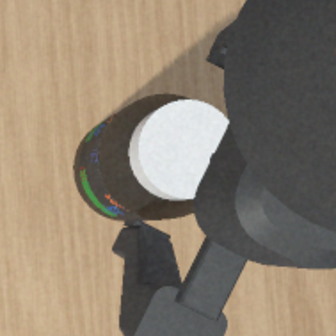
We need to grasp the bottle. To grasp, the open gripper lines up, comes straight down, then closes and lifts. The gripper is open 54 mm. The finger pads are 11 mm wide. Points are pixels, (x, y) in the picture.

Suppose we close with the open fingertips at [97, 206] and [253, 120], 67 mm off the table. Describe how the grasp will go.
It's held firmly, and lifts cleanly.
